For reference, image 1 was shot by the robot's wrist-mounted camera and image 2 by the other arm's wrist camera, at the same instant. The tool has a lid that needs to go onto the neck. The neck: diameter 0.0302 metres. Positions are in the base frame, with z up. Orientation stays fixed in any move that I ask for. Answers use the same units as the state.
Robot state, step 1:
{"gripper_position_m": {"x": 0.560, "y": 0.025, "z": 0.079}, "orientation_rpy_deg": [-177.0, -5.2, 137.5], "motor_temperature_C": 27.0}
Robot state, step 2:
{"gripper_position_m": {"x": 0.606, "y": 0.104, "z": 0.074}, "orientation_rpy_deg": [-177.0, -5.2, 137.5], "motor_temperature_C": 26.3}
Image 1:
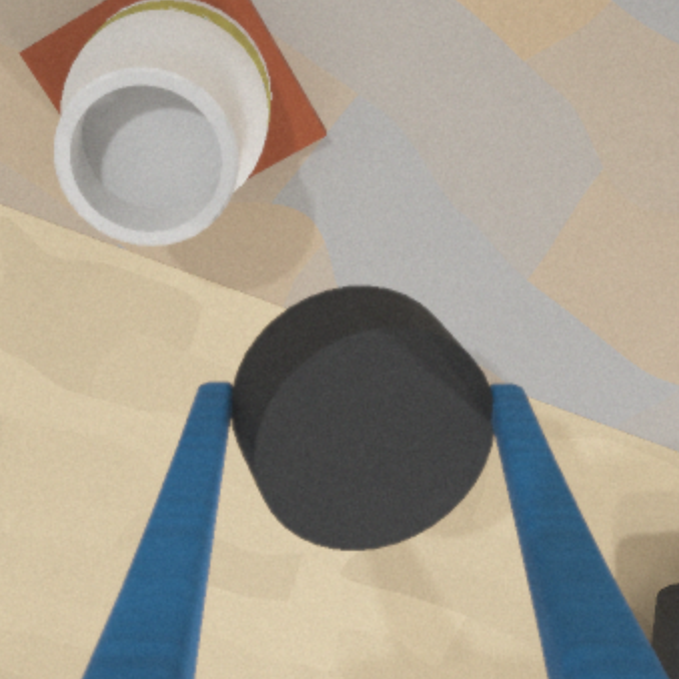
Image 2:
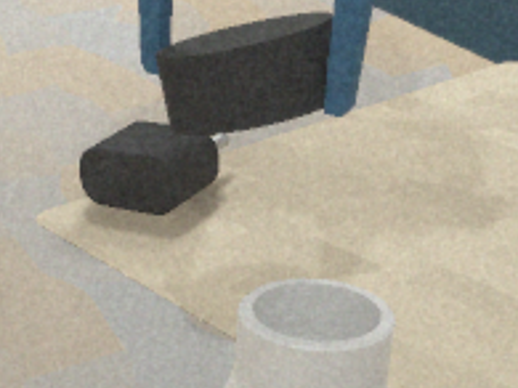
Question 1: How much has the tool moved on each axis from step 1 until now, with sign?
{"x": 0.046, "y": 0.079, "z": -0.005}

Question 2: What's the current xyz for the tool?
{"x": 0.606, "y": 0.104, "z": 0.074}
